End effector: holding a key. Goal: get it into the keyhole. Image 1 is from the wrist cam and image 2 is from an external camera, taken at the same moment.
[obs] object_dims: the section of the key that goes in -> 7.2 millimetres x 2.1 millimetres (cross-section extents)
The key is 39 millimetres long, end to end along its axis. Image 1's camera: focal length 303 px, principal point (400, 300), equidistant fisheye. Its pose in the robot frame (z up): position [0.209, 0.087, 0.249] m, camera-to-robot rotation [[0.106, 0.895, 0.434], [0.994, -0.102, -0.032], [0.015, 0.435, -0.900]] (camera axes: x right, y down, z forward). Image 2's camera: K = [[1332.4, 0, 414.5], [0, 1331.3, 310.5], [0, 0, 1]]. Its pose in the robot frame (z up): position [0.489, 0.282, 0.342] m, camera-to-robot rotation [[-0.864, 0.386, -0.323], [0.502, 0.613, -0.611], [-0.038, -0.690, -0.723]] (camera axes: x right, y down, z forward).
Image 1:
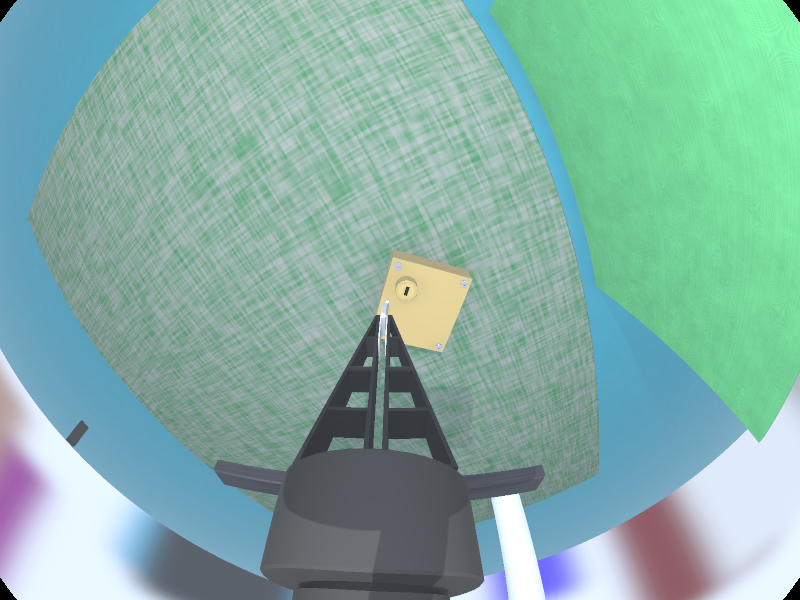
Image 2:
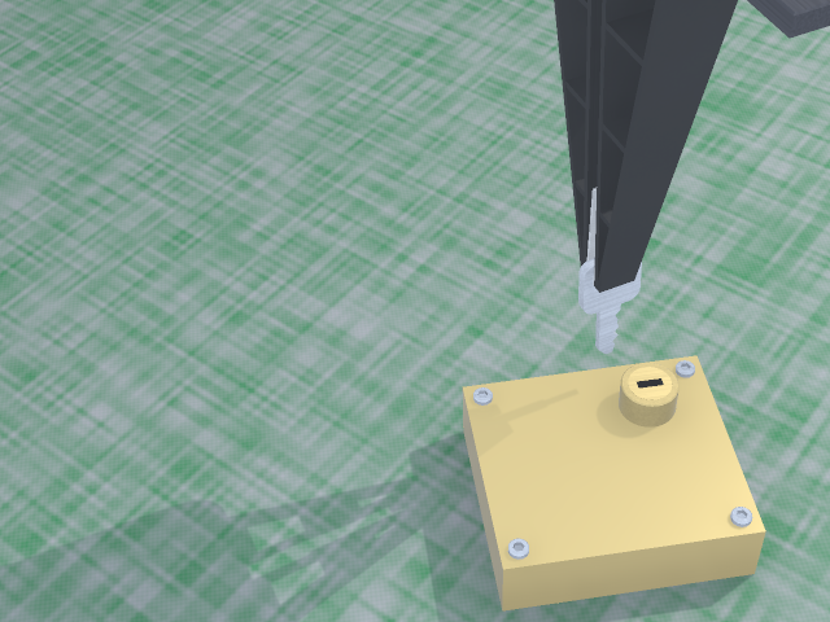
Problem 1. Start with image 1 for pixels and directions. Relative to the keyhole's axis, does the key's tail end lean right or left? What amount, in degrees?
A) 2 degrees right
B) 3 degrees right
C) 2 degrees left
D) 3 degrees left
D
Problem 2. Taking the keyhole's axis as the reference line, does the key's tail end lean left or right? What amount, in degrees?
left, 3 degrees
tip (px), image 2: (607, 350)
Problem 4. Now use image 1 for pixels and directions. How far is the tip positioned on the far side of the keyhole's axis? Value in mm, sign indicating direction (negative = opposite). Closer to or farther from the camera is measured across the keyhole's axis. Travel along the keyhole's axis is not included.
6
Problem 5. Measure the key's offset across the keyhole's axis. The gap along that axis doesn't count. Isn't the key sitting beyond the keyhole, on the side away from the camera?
Yes
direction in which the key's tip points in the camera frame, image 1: [0.04, -0.44, 0.89]
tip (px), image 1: (387, 300)
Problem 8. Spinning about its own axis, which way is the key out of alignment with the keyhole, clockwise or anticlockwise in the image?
It's out anticlockwise.
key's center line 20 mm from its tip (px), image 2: (609, 303)
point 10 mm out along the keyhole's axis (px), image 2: (653, 361)
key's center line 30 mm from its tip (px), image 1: (384, 319)
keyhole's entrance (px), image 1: (406, 291)
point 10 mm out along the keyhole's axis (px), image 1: (407, 296)
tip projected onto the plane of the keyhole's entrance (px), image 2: (606, 357)
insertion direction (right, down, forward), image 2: [0.04, 0.69, 0.72]
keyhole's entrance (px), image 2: (650, 383)
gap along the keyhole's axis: 3 mm
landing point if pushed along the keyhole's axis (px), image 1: (387, 298)
